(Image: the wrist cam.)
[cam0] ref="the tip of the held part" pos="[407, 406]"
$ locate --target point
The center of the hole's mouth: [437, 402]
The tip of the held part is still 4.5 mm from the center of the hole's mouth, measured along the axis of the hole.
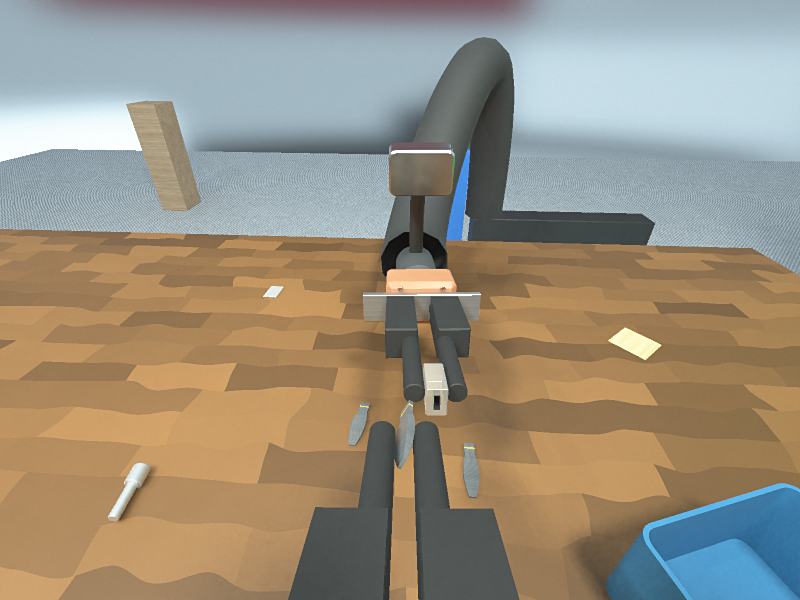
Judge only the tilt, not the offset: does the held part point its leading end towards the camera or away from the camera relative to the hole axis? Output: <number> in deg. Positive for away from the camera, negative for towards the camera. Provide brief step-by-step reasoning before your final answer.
If it were straight, the held part would be seen about 39° from end-on
It's seen about 30° from end-on
Its rear end leans 39 - 30 = 9° towards the camera, so its leading end points away from the camera
Final answer: +9
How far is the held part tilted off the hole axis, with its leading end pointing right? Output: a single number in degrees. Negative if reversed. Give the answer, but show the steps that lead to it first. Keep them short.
Leading end at [407, 406]
30 mm back along its center line: [403, 443]
If it were straight, that would be at [409, 452]
The difference has a component of 4.3 px left
At about 2.34 px/mm, that's 4.3 / 2.34 = 1.8 mm
Its rear end leans asin(1.8 / 30) = 3° that way, so its leading end points right
Final answer: +3
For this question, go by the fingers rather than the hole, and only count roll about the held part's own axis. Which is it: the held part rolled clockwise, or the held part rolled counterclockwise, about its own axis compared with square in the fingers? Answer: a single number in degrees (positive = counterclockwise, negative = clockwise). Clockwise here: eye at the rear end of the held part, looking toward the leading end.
-31
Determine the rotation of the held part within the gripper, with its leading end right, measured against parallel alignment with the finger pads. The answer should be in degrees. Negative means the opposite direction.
+3
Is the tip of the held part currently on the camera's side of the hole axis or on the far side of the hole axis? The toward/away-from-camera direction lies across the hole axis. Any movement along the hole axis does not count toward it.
camera's side
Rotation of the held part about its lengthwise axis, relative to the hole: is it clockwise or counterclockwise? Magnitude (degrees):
clockwise, 31°
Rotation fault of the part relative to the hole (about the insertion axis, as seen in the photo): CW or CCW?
CW
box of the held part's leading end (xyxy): [401, 399, 413, 413]
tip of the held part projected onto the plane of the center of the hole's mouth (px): [407, 400]
